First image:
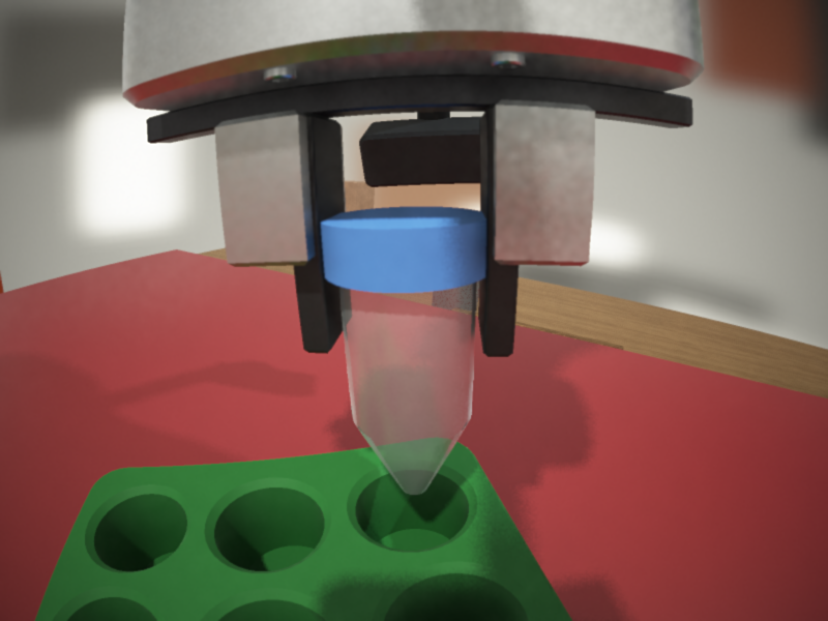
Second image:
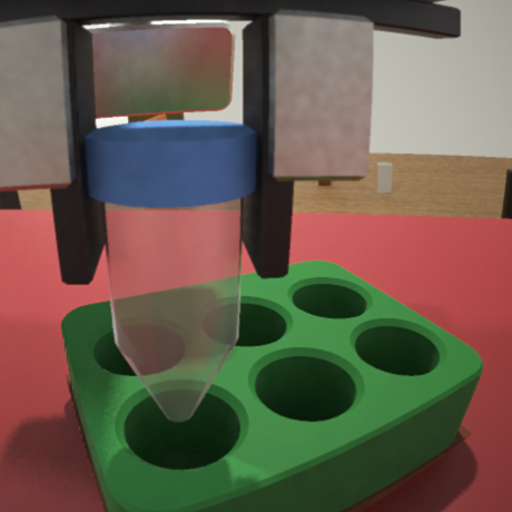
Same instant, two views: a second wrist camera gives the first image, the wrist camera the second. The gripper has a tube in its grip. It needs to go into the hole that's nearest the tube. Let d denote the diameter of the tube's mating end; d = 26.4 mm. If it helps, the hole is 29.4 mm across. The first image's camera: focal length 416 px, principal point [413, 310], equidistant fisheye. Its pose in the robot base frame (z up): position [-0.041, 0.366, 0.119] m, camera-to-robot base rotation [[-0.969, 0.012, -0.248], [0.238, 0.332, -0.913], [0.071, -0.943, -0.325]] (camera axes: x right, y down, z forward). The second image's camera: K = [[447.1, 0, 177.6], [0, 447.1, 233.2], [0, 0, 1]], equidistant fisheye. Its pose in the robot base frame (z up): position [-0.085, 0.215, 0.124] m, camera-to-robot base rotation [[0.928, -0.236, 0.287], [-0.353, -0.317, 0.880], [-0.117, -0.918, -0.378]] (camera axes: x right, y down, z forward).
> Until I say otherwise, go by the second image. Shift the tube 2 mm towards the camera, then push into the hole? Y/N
No. That move goes the wrong way. Shift the tube 2 mm away from the camera. Then guide it straight in.
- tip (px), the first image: [414, 485]
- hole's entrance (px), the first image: [411, 501]
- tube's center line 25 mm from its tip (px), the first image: [411, 404]
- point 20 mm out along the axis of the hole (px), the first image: [409, 441]
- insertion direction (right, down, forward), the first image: [0.02, 0.94, 0.35]
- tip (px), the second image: [179, 412]
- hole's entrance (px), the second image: [181, 420]
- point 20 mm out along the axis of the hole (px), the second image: [179, 357]
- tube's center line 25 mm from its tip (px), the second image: [176, 326]
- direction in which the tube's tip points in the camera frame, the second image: [0.02, 0.94, 0.35]
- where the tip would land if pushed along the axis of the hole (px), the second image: [179, 425]
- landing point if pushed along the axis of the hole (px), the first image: [414, 497]
